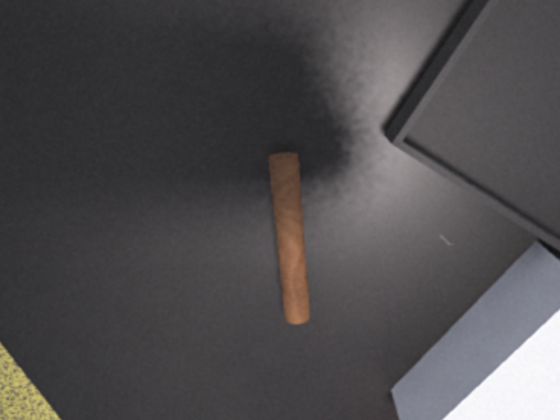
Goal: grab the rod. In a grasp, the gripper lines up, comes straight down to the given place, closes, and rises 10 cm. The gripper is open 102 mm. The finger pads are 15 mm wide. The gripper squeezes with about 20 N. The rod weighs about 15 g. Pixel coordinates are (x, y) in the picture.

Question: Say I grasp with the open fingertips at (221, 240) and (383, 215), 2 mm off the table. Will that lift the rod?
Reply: Yes
